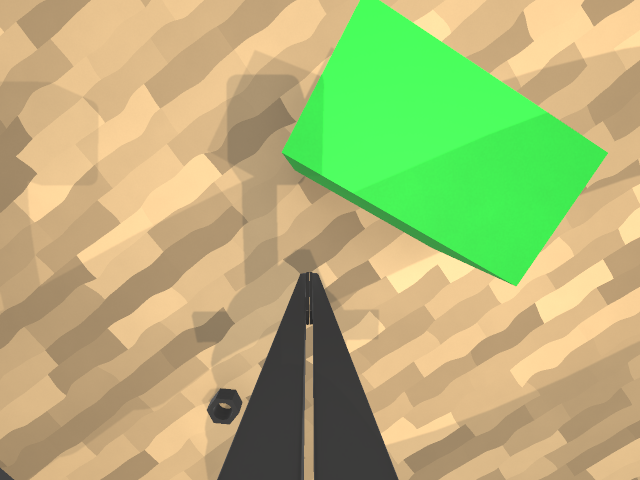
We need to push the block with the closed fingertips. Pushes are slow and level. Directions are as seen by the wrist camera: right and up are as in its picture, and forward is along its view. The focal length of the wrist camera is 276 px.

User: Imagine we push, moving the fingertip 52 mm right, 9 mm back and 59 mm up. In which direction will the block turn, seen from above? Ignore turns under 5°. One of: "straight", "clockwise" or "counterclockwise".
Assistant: straight

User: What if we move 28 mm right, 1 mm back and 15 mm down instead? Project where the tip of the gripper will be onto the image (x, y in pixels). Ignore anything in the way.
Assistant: (364, 308)

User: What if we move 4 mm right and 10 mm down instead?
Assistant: (316, 298)

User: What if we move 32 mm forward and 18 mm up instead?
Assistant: (311, 243)
